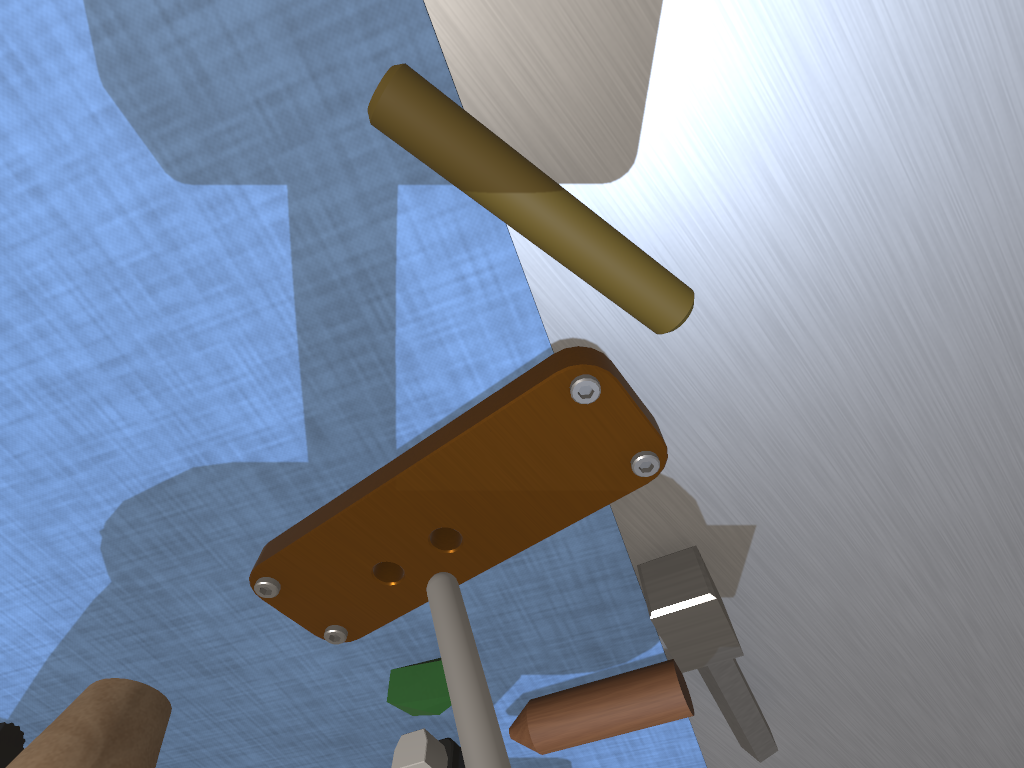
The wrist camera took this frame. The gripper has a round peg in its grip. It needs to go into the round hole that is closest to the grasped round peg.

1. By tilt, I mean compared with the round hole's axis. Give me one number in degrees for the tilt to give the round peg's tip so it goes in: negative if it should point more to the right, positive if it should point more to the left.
-18°

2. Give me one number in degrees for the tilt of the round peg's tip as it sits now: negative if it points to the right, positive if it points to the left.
+18°

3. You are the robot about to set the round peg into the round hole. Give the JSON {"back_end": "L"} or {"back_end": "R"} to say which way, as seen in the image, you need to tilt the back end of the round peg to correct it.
{"back_end": "L"}
